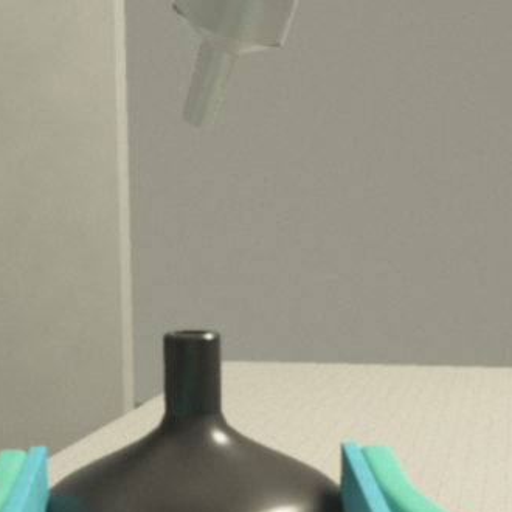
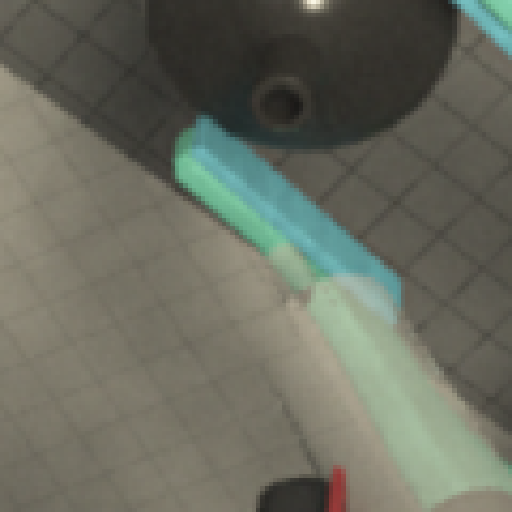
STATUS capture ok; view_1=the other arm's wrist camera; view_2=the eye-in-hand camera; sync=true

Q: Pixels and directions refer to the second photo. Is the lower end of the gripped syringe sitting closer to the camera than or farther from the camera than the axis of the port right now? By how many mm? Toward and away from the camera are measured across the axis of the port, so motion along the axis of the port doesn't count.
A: Farther, 1.5 mm

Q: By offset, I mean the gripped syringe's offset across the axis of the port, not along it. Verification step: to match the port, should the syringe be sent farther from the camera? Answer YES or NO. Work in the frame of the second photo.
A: NO

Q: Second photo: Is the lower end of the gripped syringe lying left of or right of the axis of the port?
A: Right

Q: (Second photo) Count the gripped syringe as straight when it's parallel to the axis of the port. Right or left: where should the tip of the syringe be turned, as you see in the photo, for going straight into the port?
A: right

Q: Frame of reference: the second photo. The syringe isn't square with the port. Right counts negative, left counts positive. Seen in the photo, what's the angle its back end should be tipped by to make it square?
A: 27°
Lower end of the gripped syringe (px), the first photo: [196, 121]
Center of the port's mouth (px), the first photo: [192, 332]
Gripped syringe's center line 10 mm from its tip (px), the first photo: [220, 47]
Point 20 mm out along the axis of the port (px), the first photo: [189, 184]
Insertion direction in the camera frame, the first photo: [0.01, 0.98, 0.19]
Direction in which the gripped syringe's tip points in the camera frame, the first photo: [-0.31, 0.81, 0.50]
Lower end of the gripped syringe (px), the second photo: [281, 259]
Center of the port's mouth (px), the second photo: [281, 105]
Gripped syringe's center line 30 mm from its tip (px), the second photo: [398, 453]
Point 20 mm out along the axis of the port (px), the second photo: [260, 199]
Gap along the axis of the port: 28.0 mm
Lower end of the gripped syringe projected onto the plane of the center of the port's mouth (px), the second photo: [307, 121]
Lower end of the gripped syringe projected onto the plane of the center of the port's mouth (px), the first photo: [199, 335]
